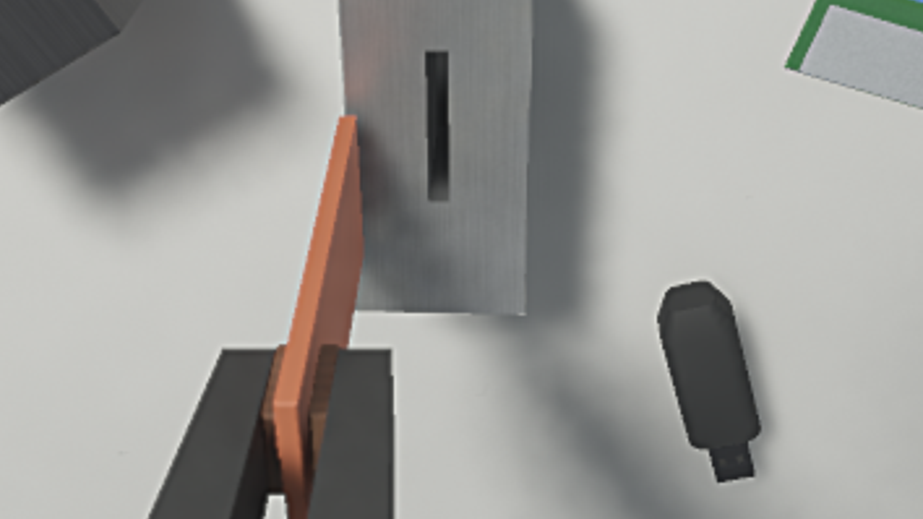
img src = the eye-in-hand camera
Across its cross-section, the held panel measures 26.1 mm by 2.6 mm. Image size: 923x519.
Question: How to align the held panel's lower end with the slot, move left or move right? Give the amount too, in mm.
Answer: 11.8 mm right
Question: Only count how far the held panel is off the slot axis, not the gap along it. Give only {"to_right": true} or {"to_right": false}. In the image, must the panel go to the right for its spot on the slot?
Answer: {"to_right": true}
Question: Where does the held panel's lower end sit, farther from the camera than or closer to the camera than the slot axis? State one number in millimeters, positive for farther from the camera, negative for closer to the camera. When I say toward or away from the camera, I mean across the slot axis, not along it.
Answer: 11.8
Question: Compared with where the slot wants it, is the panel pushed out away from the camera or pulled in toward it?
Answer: Pushed out
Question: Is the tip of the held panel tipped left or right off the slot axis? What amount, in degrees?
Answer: 1° left
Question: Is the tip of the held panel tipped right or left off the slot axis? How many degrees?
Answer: 1° left
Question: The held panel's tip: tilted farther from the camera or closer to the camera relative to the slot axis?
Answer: Closer
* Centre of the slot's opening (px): (437, 128)
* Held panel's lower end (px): (352, 186)
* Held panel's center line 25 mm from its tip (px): (333, 283)
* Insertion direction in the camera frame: [0.03, -0.49, 0.87]
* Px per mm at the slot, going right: 6.4
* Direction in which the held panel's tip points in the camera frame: [0.03, -0.53, 0.85]
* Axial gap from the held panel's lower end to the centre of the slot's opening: 2.1 mm
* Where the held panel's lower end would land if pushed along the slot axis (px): (353, 179)
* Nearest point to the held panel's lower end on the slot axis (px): (437, 135)
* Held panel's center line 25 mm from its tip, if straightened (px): (331, 277)
